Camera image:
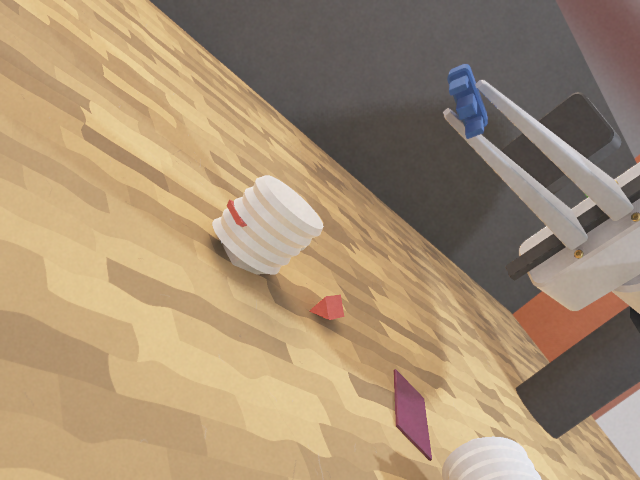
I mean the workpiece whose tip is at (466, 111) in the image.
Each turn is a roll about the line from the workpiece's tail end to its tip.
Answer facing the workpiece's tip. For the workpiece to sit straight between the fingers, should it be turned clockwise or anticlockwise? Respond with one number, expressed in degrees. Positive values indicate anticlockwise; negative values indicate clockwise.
20
